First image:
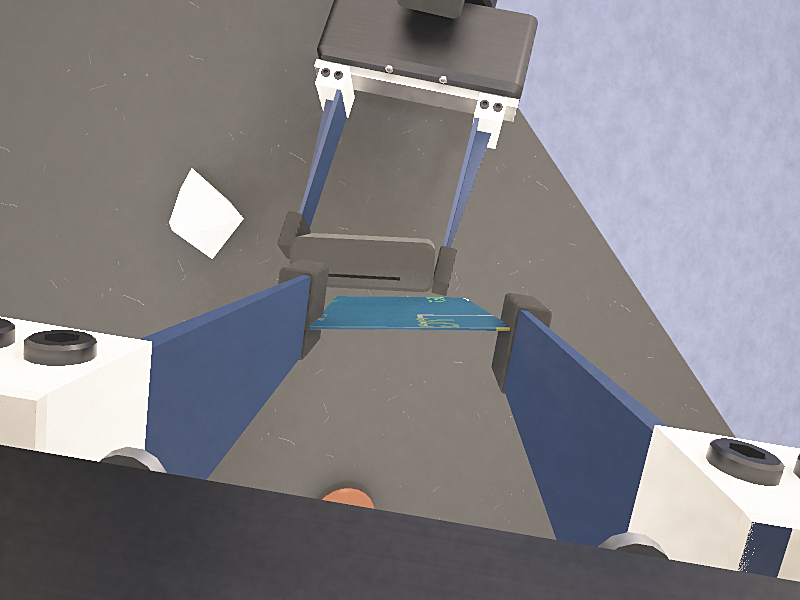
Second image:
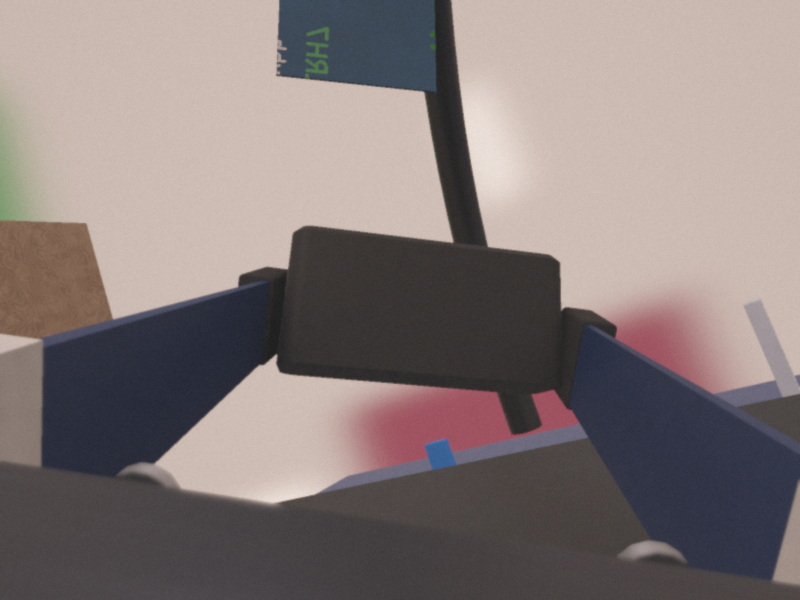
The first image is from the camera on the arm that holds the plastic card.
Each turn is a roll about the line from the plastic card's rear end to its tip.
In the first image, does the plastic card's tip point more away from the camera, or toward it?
Away
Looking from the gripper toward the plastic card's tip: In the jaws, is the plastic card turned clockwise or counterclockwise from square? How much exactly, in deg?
8.3° counterclockwise
